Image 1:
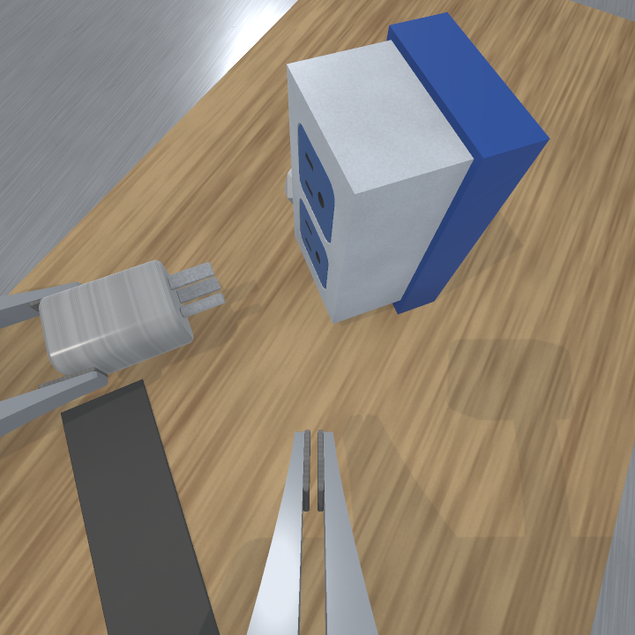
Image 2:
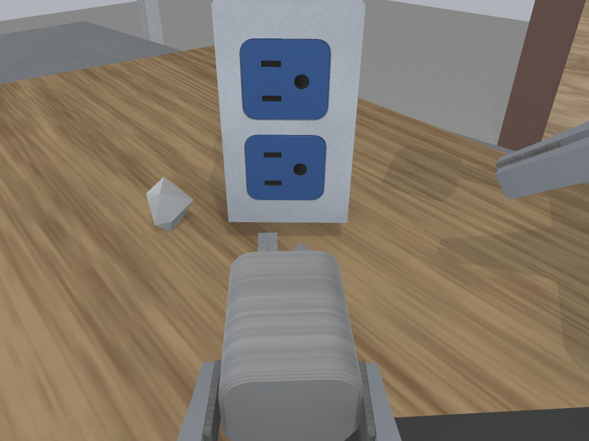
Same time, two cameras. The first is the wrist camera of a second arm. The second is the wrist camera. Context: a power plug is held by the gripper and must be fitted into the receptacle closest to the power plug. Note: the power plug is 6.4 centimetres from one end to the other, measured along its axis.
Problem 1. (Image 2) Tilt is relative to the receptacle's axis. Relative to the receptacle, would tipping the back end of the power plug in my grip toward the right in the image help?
No
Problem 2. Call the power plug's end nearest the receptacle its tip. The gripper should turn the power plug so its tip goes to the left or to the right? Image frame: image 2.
So the tip goes to the right.
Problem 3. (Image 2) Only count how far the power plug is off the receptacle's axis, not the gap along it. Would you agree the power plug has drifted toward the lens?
No
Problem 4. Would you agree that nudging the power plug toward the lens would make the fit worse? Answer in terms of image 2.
No
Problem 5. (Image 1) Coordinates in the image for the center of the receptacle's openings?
(312, 245)
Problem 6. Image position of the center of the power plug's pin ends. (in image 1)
(219, 285)
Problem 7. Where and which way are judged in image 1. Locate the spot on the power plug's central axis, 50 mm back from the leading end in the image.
(99, 329)
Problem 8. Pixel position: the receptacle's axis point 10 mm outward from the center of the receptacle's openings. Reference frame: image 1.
(290, 253)
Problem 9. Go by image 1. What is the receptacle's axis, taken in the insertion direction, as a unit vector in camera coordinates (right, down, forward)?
[0.93, -0.32, 0.16]
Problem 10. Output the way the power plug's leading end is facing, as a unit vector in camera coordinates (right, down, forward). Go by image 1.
[0.91, -0.36, 0.18]
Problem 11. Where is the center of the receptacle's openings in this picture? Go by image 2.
(285, 169)
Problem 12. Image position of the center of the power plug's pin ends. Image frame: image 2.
(283, 248)
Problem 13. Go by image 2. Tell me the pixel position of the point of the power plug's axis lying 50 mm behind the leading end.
(288, 366)
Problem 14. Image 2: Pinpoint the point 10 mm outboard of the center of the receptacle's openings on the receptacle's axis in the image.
(285, 181)
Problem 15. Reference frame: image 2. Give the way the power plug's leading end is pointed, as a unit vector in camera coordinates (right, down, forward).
[-0.05, -0.55, 0.83]
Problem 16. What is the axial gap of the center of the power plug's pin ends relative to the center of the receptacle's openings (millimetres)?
42 mm
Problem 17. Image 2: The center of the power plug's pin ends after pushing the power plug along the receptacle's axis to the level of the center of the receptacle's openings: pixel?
(285, 187)
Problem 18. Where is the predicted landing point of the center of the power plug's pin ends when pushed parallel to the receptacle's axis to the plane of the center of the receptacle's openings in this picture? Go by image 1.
(312, 256)
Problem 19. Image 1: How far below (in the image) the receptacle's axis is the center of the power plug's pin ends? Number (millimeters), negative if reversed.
4
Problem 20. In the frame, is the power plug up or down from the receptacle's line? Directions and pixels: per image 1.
It's down from the line in the frame.
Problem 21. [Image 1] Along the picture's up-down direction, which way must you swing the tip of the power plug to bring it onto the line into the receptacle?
Downward
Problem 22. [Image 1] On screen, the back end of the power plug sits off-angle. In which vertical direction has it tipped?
Down
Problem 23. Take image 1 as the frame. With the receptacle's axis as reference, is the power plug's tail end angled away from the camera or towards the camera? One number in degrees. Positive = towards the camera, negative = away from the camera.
1
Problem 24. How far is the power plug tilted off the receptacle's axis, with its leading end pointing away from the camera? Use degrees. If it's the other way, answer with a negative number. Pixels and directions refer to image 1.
1
